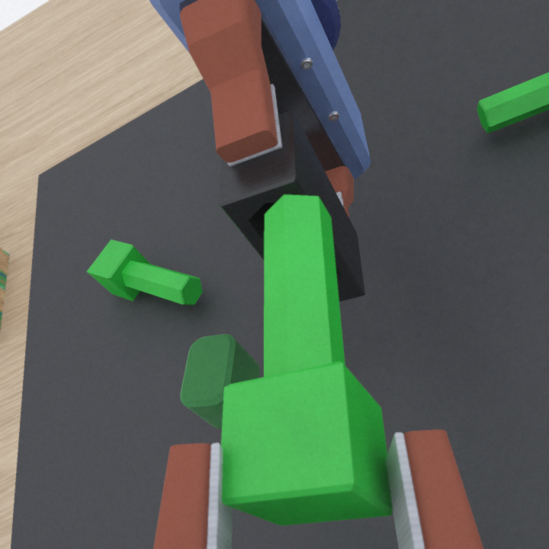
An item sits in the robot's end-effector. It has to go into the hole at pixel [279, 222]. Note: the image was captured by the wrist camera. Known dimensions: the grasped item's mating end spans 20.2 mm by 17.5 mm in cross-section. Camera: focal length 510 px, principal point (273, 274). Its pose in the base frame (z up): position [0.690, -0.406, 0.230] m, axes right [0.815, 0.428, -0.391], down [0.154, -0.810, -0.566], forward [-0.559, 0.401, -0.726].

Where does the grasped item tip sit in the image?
(297, 213)

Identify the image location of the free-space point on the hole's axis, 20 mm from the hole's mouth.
(280, 270)

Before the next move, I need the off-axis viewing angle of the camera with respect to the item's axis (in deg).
48°

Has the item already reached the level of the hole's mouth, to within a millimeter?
no

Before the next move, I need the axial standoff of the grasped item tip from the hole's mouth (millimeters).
9 mm

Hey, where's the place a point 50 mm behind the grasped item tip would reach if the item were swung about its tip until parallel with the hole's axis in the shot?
(304, 365)

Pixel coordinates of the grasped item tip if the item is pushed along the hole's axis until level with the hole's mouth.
(296, 193)

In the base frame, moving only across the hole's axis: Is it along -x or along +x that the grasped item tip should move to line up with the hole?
-x

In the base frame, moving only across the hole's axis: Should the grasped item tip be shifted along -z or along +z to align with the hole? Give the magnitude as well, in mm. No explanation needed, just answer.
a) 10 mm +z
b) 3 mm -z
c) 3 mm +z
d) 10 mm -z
d

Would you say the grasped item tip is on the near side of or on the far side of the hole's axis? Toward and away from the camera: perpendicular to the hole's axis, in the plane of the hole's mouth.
near side

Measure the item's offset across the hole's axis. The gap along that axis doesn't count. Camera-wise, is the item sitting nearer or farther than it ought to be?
nearer

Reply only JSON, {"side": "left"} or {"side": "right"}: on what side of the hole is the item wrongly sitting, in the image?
{"side": "right"}

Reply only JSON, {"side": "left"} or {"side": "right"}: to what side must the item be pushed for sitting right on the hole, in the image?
{"side": "left"}

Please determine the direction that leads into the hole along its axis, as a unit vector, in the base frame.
[-0.45, 0.89, 0.04]

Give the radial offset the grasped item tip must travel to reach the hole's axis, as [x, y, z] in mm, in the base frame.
[-9.3, -4.2, -10.3]

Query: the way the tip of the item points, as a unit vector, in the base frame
[-0.45, 0.89, 0.04]
